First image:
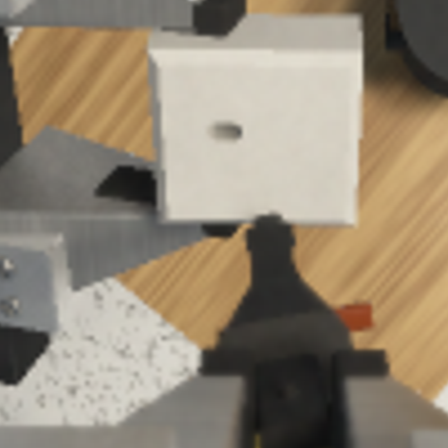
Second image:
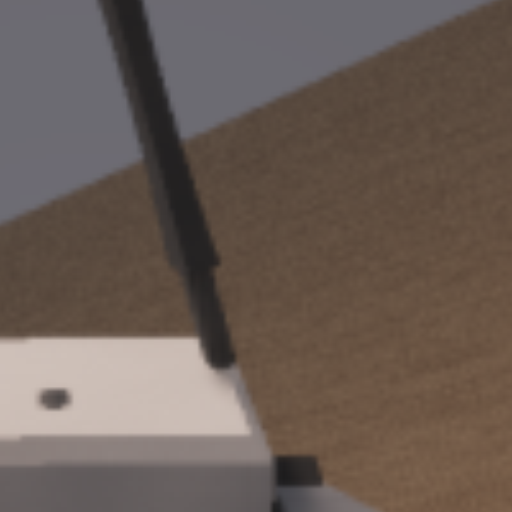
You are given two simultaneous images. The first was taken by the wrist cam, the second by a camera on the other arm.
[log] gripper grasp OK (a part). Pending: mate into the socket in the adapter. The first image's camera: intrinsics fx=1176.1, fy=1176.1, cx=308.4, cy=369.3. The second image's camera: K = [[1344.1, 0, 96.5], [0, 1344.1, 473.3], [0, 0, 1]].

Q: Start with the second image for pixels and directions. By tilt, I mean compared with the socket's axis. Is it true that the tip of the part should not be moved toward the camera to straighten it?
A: Yes

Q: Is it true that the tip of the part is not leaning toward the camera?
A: No

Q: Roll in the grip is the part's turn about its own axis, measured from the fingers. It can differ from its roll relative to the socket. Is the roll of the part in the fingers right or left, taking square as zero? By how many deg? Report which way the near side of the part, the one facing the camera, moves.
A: Hard to tell from this view: probably between 6 degrees left and 26 degrees right. I'd look again from closer, or from another side.

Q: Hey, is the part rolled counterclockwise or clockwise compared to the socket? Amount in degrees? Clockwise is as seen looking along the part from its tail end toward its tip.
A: Hard to tell from this view: probably between 6 degrees clockwise and 26 degrees counterclockwise. I'd look again from closer, or from another side.

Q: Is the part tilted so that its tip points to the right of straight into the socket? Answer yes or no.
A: yes

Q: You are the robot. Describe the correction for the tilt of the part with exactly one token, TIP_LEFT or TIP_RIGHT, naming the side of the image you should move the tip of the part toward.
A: TIP_LEFT

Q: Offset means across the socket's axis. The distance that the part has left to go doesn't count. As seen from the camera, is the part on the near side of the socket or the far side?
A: far

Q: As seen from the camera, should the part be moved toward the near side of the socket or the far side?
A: near
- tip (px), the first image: (267, 220)
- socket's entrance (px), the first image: (224, 132)
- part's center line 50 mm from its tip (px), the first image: (280, 322)
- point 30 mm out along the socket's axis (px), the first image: (212, 233)
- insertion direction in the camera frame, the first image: [0.00, -0.61, 0.79]
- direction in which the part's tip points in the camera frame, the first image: [-0.07, -0.37, 0.93]
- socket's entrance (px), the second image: (54, 398)
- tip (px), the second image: (221, 363)
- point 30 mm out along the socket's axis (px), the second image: (47, 32)
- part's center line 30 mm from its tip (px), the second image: (128, 29)
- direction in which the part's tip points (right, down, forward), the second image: [0.29, 0.91, 0.30]
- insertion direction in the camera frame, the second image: [0.01, 0.93, 0.36]
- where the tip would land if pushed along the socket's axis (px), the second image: (221, 374)
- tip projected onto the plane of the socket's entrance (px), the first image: (267, 217)
